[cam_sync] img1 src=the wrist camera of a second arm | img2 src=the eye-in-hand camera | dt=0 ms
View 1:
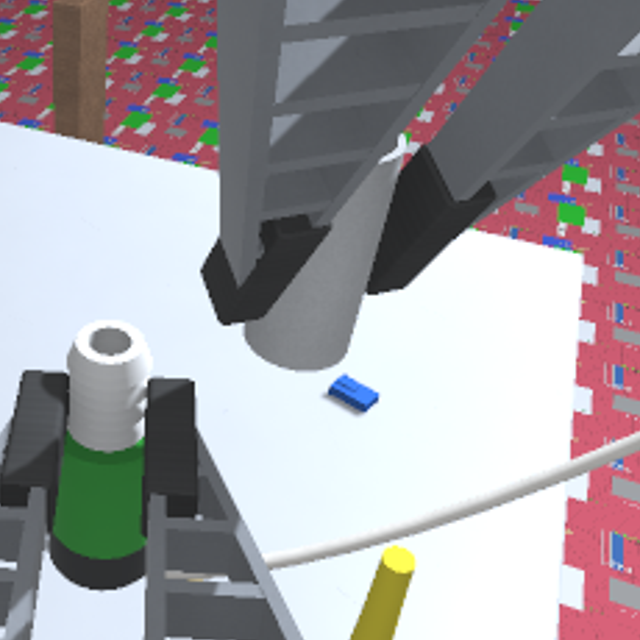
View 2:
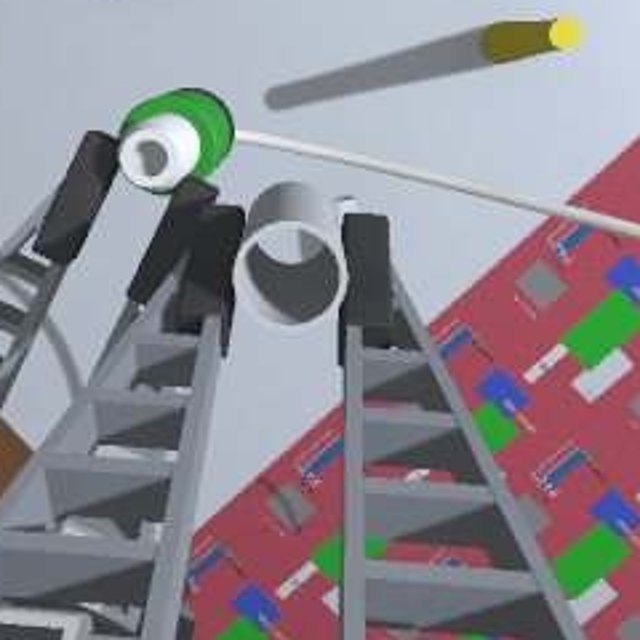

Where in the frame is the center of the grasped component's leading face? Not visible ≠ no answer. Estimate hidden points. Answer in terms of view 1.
(295, 338)

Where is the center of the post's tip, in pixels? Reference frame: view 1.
(109, 341)

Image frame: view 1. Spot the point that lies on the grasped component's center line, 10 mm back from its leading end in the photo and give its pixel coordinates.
(305, 293)

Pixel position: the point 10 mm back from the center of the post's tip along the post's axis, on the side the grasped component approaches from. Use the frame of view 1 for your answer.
(111, 297)

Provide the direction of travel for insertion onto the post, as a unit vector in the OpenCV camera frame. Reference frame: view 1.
[-0.03, 0.77, 0.64]

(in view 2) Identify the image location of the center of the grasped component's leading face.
(291, 225)

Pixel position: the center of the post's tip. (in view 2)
(149, 158)

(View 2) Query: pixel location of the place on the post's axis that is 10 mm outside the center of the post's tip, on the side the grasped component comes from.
(139, 164)

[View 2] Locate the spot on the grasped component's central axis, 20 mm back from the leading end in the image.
(291, 247)

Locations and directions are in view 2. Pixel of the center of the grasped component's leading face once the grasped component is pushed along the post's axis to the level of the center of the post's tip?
(292, 223)

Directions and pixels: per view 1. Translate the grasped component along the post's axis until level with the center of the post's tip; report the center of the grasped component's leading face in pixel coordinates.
(293, 348)

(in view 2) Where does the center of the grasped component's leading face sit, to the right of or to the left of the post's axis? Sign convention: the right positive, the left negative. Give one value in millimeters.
30.6

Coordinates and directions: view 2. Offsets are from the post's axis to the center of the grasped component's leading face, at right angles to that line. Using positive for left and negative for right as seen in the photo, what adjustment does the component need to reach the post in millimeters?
+30.6 mm

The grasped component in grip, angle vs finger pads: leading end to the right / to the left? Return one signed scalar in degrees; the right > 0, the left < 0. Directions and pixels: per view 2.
-2

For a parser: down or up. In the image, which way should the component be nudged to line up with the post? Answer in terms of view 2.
up

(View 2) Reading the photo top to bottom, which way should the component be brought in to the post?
Toward the top

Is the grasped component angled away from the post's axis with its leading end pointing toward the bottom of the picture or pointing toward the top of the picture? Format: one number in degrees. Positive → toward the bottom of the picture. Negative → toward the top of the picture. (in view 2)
0
